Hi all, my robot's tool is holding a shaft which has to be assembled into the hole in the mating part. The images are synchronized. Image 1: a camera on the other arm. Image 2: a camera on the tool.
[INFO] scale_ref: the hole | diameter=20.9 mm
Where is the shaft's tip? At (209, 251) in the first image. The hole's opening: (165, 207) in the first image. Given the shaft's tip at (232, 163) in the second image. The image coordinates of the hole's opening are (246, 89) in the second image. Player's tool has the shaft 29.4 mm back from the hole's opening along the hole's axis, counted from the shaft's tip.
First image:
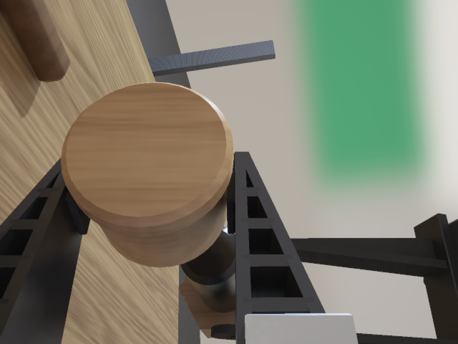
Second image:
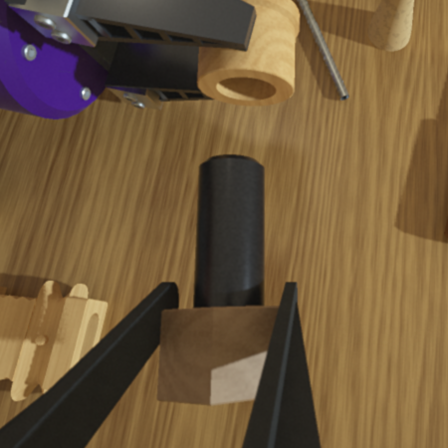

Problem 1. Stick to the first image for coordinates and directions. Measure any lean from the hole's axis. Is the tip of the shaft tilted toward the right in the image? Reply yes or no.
no
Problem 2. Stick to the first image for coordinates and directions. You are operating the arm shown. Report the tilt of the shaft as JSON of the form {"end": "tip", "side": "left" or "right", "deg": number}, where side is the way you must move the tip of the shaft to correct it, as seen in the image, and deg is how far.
{"end": "tip", "side": "right", "deg": 5}
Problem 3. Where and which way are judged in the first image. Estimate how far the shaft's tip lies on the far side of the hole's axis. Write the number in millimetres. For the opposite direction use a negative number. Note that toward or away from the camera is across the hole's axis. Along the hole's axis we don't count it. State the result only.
-4.1
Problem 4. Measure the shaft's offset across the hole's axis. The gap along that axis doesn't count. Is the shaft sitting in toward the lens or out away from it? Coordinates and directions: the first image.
in
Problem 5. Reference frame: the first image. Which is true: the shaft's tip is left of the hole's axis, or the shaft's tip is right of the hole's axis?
right
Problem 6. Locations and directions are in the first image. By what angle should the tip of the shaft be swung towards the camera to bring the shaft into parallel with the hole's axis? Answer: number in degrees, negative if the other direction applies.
-1
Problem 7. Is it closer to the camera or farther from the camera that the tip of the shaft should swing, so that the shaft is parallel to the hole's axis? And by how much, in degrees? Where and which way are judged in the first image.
1 degree farther
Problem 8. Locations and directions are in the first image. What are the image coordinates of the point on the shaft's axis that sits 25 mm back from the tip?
(218, 273)
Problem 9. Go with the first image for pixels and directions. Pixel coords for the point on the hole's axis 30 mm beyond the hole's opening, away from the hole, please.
(176, 247)
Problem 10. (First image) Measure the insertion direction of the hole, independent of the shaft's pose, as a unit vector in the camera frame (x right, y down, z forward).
[0.00, -0.51, -0.86]
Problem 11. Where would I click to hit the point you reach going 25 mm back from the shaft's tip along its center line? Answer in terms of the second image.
(230, 240)
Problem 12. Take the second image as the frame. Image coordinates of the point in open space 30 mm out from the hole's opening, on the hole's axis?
(243, 172)
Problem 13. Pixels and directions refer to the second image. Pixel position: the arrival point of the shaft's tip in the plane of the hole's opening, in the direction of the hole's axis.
(235, 76)
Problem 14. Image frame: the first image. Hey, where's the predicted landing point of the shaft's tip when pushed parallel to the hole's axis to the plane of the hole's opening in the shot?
(204, 212)
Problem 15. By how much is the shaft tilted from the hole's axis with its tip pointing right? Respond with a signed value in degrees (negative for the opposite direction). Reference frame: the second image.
-1
